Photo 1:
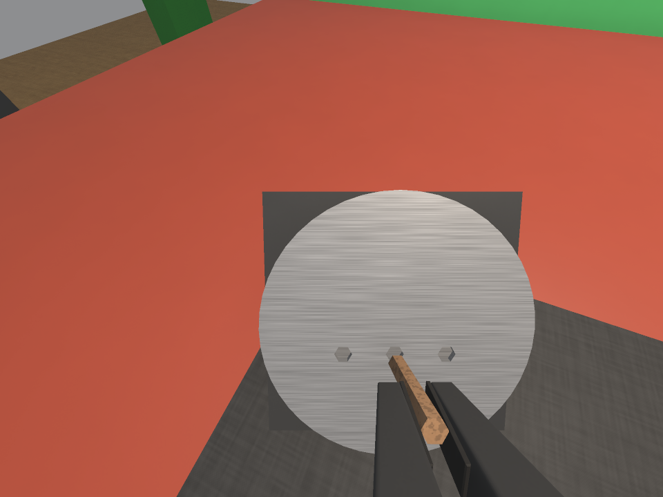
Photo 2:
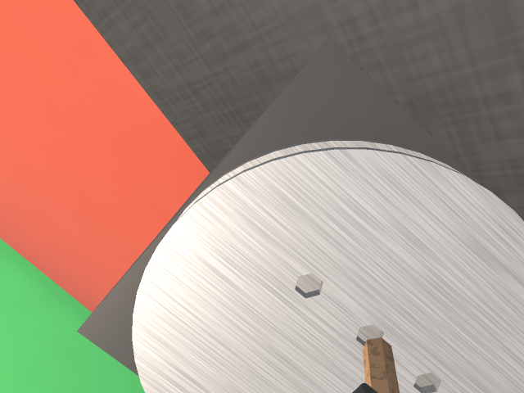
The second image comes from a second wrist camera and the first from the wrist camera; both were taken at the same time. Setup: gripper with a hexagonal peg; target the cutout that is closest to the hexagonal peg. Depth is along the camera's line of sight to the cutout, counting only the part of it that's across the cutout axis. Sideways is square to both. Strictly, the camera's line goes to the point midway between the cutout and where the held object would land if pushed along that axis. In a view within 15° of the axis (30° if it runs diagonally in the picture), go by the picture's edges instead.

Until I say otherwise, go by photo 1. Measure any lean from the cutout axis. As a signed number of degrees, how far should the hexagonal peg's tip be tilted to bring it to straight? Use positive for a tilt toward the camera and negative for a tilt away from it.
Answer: +7.4°

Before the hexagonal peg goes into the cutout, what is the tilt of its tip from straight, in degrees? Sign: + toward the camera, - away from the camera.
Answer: -7.4°

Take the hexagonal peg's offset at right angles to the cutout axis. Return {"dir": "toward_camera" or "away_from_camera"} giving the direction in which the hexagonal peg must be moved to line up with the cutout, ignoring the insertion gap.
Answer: {"dir": "toward_camera"}

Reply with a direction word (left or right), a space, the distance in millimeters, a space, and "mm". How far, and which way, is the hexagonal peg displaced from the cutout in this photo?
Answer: left 0.6 mm

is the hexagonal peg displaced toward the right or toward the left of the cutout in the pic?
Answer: toward the left

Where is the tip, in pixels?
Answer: (397, 363)

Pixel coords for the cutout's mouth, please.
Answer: (394, 354)

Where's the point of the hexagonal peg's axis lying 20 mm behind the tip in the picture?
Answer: (411, 389)

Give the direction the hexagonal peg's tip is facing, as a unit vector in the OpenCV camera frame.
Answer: [0.00, 0.03, 1.00]

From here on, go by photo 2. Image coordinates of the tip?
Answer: (376, 348)

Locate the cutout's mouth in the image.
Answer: (369, 336)

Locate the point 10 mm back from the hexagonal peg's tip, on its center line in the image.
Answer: (381, 379)

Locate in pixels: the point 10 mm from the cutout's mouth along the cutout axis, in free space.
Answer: (377, 361)

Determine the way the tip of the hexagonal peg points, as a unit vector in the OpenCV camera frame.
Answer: [0.16, -0.39, 0.91]

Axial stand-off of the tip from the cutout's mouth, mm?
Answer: 5.4 mm

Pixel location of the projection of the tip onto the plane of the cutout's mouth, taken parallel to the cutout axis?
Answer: (373, 334)

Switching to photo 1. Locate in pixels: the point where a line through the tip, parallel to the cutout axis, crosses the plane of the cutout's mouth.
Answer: (394, 356)
